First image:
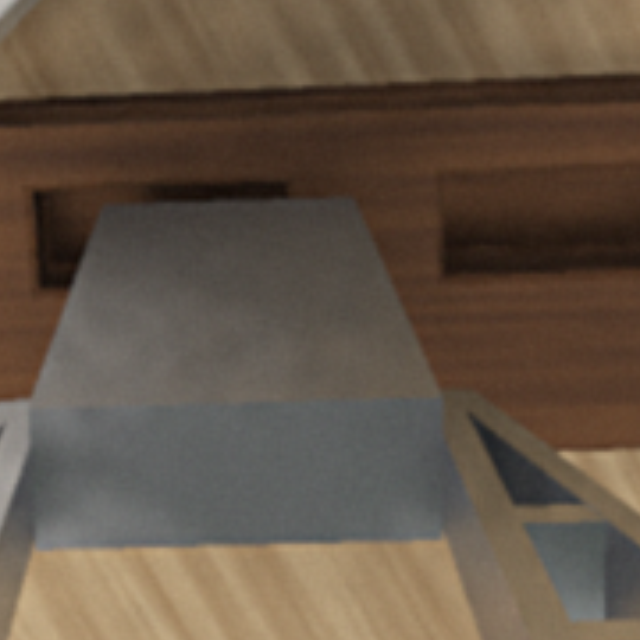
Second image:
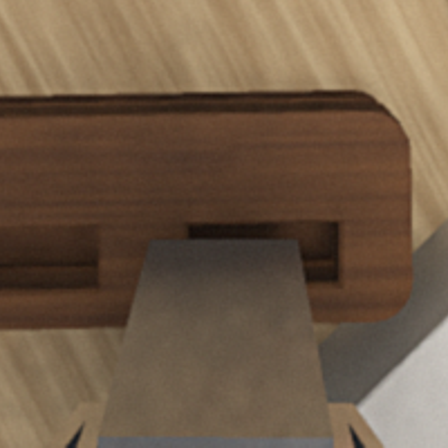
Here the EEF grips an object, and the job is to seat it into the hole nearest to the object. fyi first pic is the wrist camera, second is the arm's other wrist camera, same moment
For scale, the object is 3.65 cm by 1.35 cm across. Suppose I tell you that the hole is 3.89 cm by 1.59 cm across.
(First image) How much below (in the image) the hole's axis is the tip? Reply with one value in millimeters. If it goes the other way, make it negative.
-0.6
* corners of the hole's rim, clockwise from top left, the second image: [187, 226], [339, 223], [340, 284], [188, 288]
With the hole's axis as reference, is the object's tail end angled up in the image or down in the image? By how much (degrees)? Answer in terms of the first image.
up, 1 degree
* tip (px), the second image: [223, 267]
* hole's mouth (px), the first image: [161, 237]
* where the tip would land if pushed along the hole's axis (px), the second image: [223, 256]
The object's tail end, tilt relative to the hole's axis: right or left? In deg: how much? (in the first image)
right, 2 degrees
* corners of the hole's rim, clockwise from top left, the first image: [30, 191], [287, 181], [291, 283], [37, 292]
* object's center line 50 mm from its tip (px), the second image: [219, 368]
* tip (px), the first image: [229, 246]
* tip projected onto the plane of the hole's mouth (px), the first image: [230, 234]
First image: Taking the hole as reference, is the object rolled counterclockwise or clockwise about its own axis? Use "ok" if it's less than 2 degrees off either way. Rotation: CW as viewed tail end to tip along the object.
ok
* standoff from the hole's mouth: 6.9 mm
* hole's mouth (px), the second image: [264, 255]
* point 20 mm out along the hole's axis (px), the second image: [269, 287]
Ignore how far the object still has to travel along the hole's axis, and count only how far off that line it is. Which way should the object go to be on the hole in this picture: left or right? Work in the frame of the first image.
left
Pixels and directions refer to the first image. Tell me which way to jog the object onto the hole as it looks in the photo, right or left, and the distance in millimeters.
Left, 10.5 millimeters
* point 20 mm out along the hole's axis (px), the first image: [151, 273]
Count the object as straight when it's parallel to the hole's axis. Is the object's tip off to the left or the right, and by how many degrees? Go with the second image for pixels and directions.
The right, 2°
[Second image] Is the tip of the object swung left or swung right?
It's swung right.
